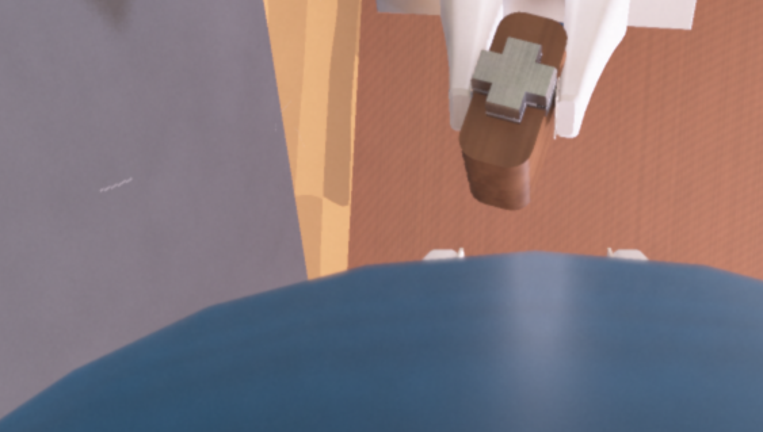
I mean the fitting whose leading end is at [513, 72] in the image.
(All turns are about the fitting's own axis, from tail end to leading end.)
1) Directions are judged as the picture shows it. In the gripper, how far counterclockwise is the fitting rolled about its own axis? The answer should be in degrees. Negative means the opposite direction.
-12.2
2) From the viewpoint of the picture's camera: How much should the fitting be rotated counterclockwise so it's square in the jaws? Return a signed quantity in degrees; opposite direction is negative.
12.2
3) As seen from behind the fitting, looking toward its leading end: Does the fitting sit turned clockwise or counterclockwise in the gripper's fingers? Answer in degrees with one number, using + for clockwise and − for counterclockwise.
-12.2
